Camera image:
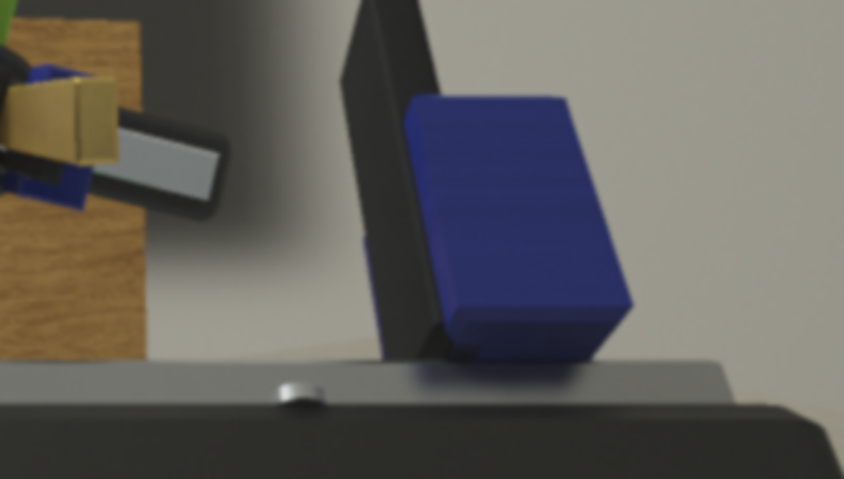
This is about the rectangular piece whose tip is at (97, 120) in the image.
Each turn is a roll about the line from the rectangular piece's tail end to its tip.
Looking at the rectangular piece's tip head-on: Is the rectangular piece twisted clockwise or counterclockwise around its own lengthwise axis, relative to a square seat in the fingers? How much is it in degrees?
counterclockwise, 15°
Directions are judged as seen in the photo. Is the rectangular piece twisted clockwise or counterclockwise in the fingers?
counterclockwise
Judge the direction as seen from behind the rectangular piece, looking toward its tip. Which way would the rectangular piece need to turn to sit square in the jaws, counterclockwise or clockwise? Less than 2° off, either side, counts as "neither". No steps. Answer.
counterclockwise
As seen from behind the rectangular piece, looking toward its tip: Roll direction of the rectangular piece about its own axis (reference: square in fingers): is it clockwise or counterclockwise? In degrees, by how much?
clockwise, 15°
